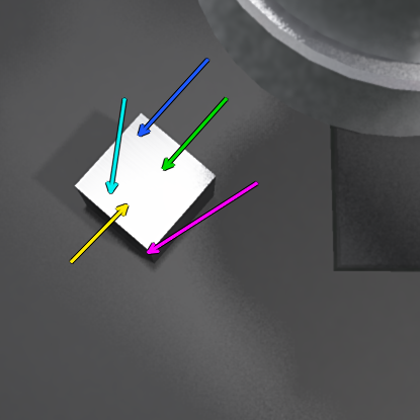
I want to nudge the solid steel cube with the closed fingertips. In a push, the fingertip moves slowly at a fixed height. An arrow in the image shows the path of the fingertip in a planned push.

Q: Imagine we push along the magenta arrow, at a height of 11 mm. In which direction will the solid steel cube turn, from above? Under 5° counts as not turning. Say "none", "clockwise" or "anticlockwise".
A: clockwise

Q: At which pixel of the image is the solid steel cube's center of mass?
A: [147, 191]

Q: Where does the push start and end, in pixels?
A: From [256, 183] to [148, 252]
